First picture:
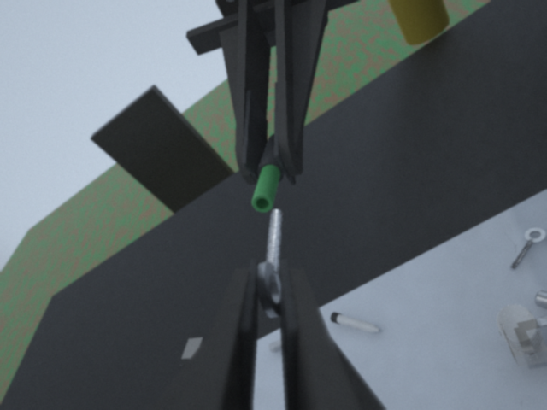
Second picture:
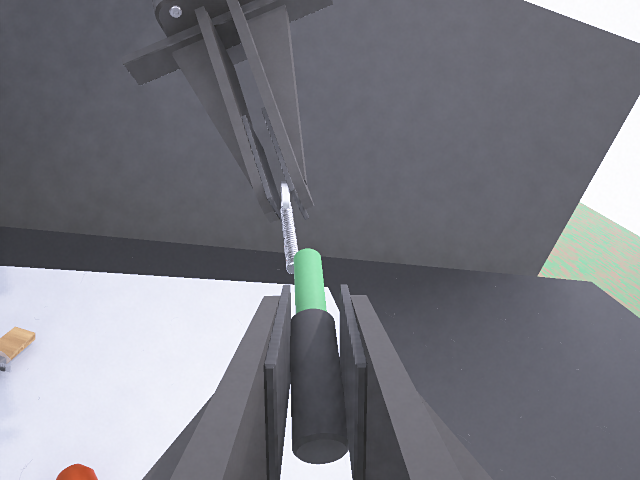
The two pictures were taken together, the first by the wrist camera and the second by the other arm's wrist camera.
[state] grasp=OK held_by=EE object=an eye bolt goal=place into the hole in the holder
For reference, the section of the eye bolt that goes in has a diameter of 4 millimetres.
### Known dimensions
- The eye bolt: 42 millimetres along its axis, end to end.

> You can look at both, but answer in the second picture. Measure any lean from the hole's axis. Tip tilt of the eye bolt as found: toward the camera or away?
As found, the tip is tilted 2° toward the camera.
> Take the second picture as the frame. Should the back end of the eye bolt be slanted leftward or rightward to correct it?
It should be slanted rightward.
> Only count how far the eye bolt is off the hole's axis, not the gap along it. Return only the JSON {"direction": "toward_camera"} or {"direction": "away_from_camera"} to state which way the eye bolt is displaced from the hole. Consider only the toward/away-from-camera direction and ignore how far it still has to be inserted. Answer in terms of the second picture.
{"direction": "away_from_camera"}
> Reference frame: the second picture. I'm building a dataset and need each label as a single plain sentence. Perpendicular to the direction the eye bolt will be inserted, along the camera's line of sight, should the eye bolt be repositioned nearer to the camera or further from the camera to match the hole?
It should be repositioned nearer to the camera.
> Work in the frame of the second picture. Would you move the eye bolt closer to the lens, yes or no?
Yes
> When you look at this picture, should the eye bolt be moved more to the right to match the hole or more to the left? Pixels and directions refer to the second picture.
right
